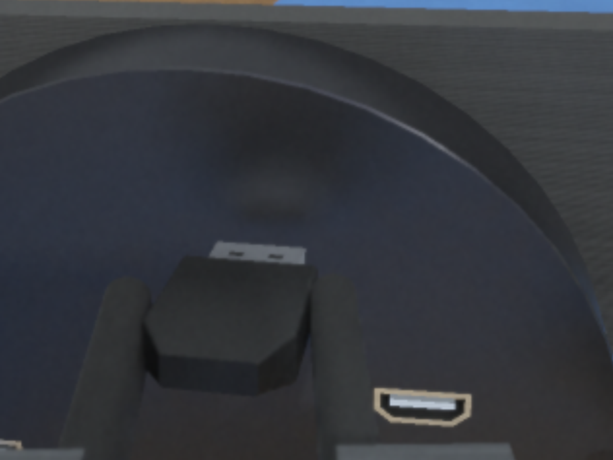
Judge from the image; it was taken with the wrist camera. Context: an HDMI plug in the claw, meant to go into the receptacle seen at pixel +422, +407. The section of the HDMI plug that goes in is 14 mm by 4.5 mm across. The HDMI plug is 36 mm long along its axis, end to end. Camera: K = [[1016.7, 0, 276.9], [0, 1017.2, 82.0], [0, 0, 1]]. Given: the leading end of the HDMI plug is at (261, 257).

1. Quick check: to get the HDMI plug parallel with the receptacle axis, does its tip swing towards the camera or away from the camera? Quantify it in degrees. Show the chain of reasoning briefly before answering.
Tip at (261, 257)
30 mm back along its center line: (218, 352)
If it were straight, that would be at (228, 379)
The difference has a component of 23.8 px towards the camera
At about 6.33 px/mm, that's 23.8 / 6.33 = 3.8 mm
Its tail end leans asin(3.8 / 30) = 7° that way, so its tip points away from the camera
Answer: towards, 7 degrees
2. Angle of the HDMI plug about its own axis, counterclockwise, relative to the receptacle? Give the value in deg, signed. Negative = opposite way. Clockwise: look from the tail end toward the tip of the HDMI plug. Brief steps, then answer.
Across its tip, its midline runs from (217, 254) to (305, 260)
Matched to the receptacle, that would run from (217, 254) to (305, 260)
So it's rolled about 0°
Answer: 0
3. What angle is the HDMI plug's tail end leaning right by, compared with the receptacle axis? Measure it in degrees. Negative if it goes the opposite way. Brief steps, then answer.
Tip at (261, 257)
30 mm back along its center line: (218, 352)
If it were straight, that would be at (228, 379)
The difference has a component of 12.2 px left
At about 7.67 px/mm, that's 12.2 / 7.67 = 1.6 mm
Its tail end leans asin(1.6 / 30) = 3° that way, so its tip points right
Answer: -3
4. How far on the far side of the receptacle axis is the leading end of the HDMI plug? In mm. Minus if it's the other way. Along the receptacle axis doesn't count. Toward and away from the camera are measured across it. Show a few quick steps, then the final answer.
Tip at (261, 257), receptacle at (422, 407)
Gap along the axis ≈ 7.0 mm
Pushed straight in, it lands at (267, 235)
Its miss has a component of 151.3 px towards the camera
Scale that way ≈ 5.0 px/mm
Offset = 151.3 / 5.0 = 30.3 mm
Answer: -30.3
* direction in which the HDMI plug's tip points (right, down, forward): [0.17, -0.24, 0.96]
